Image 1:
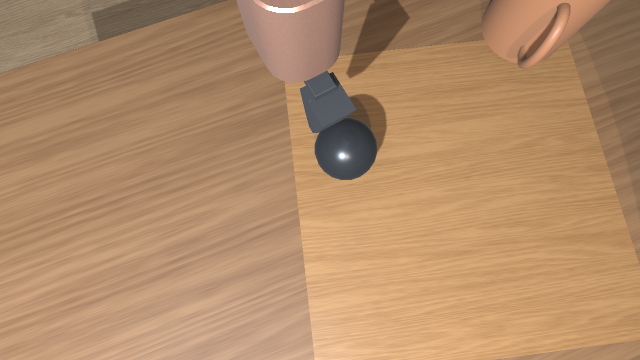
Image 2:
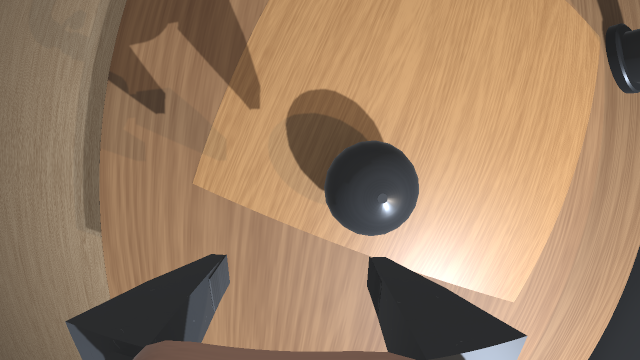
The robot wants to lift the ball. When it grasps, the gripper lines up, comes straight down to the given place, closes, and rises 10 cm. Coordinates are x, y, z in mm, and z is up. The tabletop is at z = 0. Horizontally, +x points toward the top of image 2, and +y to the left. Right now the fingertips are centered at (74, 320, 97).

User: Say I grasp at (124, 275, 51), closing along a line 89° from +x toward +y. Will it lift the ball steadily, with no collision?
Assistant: No.
